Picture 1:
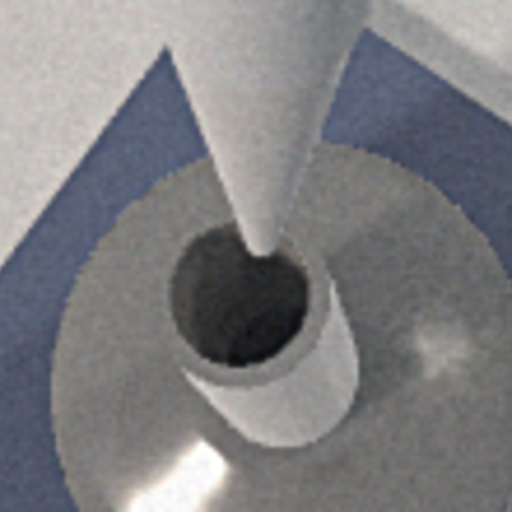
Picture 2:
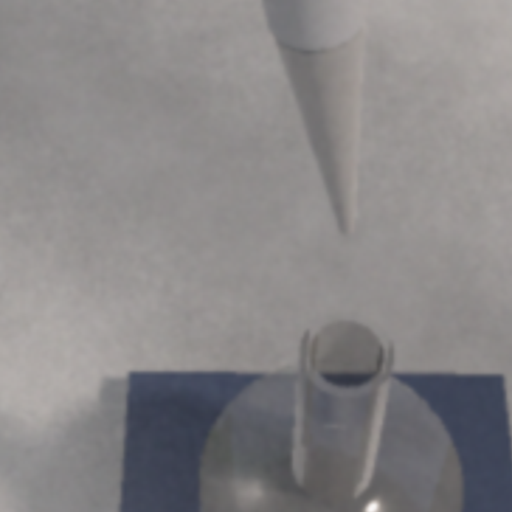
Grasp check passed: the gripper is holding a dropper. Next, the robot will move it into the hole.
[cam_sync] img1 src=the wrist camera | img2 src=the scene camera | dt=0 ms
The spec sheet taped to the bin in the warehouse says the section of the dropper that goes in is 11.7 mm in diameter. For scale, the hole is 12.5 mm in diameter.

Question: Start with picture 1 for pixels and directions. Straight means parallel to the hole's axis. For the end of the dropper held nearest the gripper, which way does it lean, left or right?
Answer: right
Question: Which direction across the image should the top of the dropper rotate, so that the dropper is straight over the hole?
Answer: Left
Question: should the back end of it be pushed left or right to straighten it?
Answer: left
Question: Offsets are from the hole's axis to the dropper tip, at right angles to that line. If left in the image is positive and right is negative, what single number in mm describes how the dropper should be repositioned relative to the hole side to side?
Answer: +5 mm
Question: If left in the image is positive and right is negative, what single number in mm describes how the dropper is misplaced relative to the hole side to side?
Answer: -5 mm
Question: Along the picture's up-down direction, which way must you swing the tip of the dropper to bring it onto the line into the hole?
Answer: Upward
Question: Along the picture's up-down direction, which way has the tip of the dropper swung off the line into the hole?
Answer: Downward
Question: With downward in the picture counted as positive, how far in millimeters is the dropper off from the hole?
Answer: +1 mm
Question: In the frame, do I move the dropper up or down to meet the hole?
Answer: up
